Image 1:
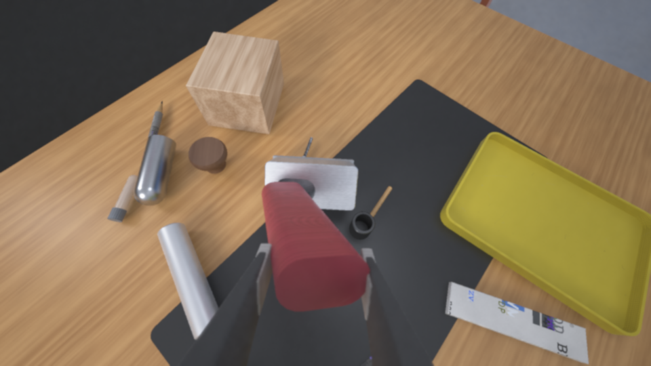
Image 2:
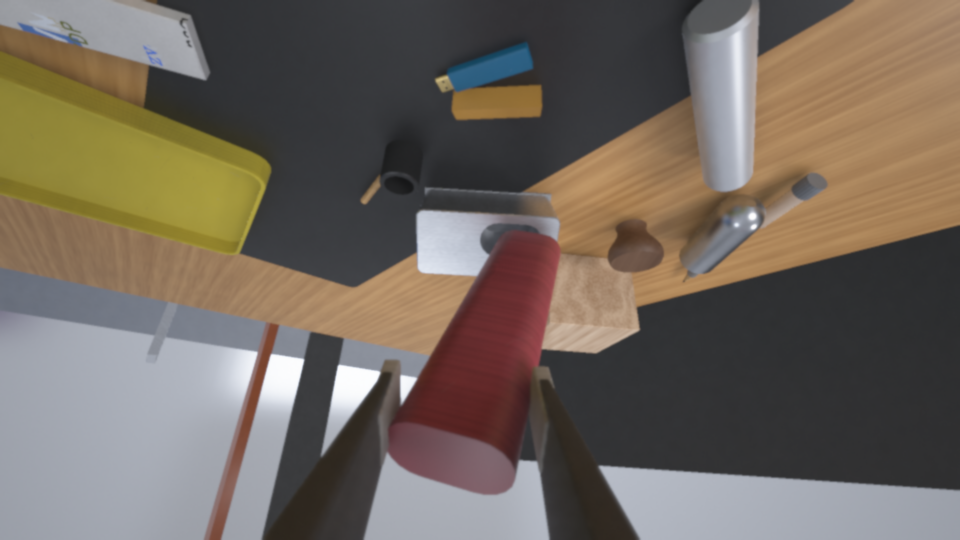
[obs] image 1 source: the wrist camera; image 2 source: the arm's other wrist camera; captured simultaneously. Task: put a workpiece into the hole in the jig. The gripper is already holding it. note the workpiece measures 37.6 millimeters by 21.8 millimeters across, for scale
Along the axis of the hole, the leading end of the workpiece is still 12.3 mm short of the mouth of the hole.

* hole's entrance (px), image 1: (294, 190)
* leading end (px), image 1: (283, 193)
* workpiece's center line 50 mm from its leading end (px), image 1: (290, 210)
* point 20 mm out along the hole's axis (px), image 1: (292, 195)
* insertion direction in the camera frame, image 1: [-0.01, -0.20, 0.98]
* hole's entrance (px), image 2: (511, 241)
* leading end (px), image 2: (528, 249)
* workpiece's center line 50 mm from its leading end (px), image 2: (512, 291)
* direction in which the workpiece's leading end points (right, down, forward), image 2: [0.26, -0.44, 0.86]
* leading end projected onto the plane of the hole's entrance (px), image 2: (526, 241)
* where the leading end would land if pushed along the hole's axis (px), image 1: (285, 190)
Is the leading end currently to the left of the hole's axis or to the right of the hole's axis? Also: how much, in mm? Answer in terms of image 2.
right, 9.1 mm
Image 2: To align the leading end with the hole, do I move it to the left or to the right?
left
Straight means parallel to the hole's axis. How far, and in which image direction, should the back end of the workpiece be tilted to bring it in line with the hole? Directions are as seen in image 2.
14° to the right
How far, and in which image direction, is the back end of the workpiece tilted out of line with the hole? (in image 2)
14° to the left
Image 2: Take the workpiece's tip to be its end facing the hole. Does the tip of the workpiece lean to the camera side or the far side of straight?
It leans to the far side, by 4°.
